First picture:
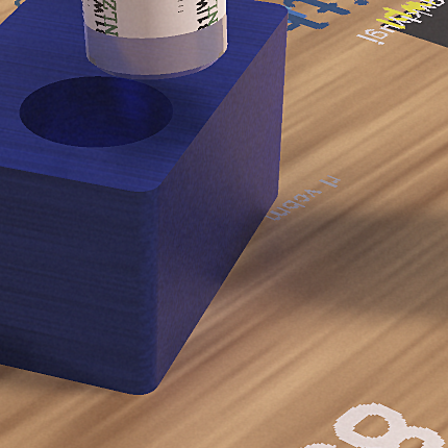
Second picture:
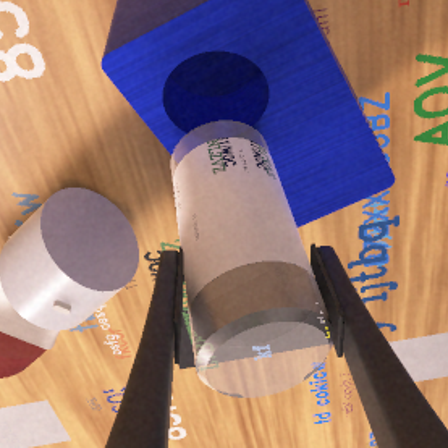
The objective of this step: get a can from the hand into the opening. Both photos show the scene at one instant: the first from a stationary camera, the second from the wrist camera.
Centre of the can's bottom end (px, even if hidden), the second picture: [219, 156]
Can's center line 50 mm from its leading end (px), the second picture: [249, 281]
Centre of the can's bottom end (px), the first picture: [157, 56]
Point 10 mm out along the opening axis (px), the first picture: [95, 71]
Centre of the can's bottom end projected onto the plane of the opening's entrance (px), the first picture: [156, 85]
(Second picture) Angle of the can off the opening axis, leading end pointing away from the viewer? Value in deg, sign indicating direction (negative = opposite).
-1
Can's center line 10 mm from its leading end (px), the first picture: [154, 15]
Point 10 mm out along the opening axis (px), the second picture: [217, 115]
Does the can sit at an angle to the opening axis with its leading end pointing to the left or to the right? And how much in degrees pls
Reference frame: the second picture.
Left, 6 deg
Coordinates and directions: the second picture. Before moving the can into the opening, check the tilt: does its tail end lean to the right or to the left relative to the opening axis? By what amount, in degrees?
Right, 6 deg
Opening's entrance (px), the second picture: [216, 97]
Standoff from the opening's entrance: 7.6 mm
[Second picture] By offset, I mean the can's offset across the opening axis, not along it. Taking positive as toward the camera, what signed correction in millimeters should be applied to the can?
+18.9 mm
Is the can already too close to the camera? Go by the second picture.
No
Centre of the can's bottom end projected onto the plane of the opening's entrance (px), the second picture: [217, 141]
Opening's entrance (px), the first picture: [96, 110]
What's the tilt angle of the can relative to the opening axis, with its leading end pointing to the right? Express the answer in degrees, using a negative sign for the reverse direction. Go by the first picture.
4
